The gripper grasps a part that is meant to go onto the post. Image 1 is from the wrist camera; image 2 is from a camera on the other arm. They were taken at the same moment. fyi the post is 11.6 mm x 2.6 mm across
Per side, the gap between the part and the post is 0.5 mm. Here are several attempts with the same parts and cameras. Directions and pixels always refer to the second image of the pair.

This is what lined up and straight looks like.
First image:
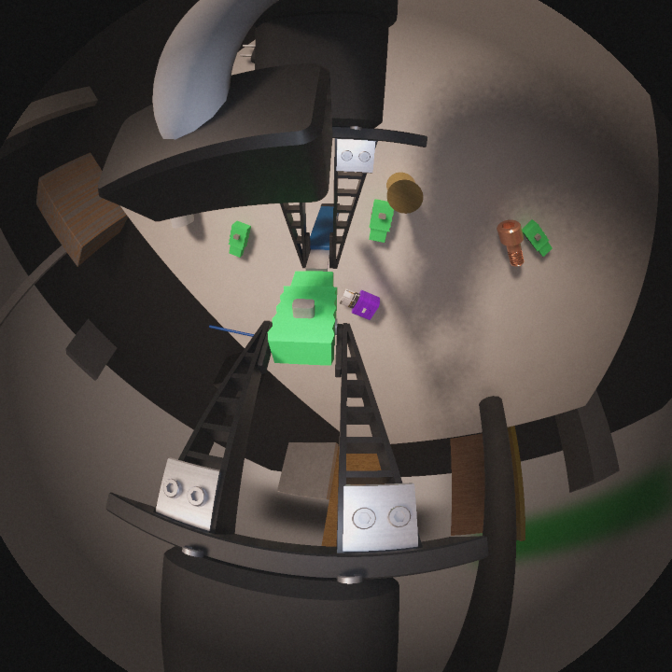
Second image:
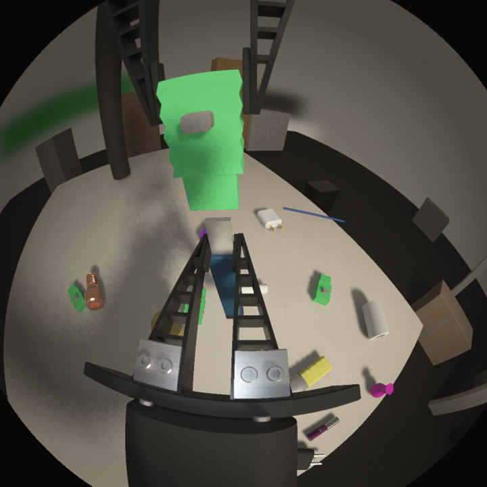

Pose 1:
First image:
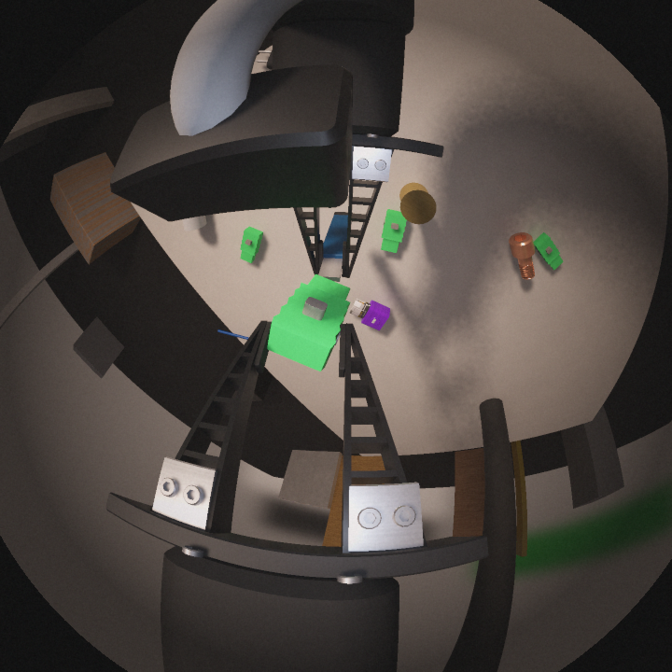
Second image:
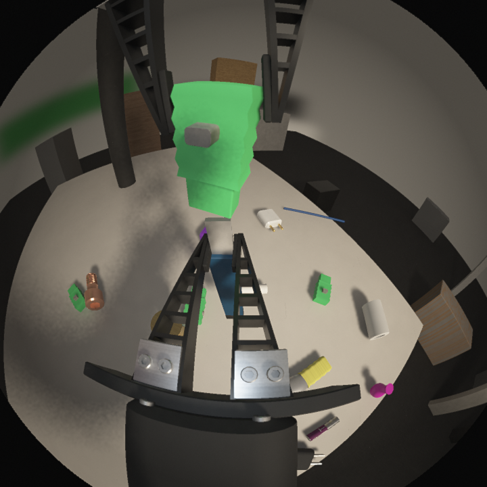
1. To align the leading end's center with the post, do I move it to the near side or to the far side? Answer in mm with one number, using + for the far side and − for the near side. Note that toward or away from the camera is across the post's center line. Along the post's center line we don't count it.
-2.4
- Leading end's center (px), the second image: [213, 204]
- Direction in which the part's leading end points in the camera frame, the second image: [-0.14, 0.56, 0.82]

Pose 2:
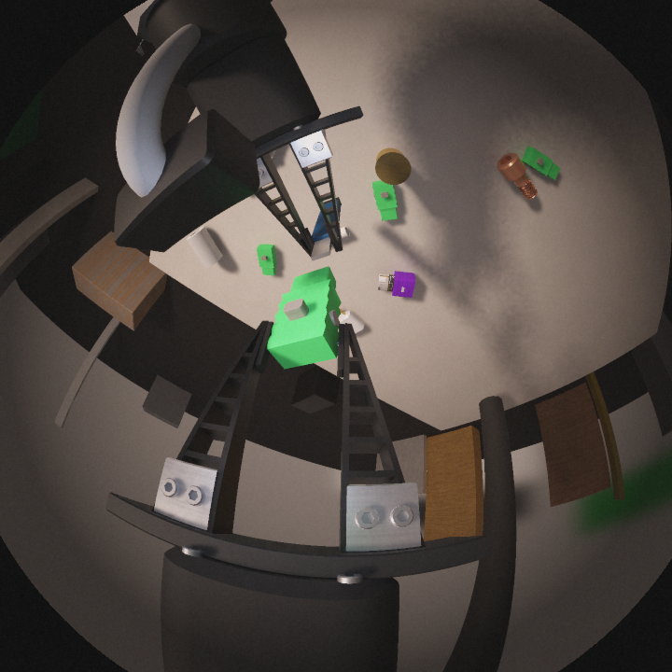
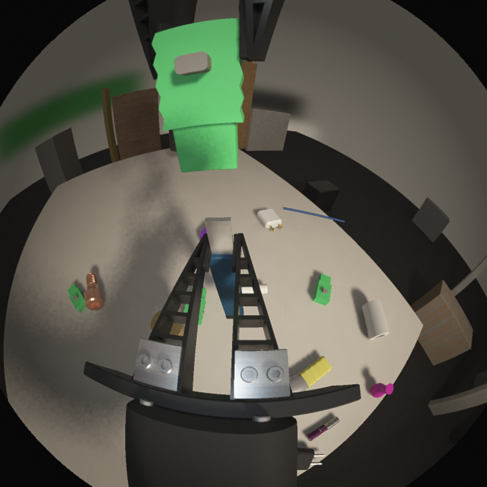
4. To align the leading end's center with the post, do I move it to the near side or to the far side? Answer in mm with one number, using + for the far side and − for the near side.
0.2
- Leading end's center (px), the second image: [210, 164]
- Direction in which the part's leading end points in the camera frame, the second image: [0.00, 0.65, 0.76]

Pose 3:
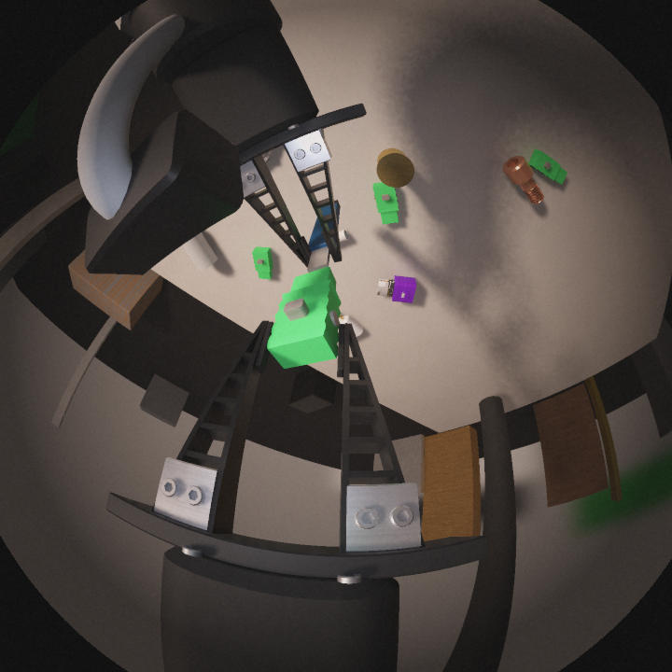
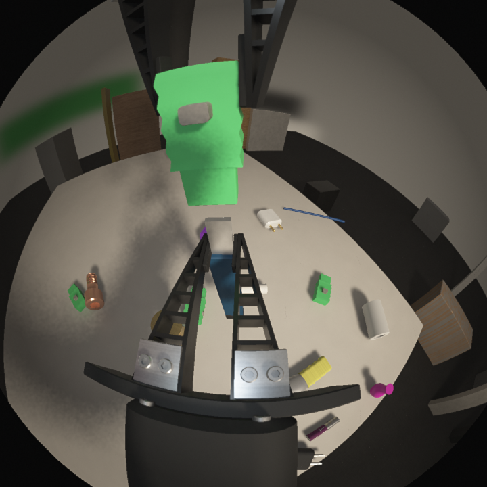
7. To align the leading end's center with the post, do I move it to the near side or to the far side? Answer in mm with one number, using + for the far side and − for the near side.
0.3
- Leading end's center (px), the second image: [213, 197]
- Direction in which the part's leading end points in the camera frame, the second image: [0.00, 0.64, 0.77]
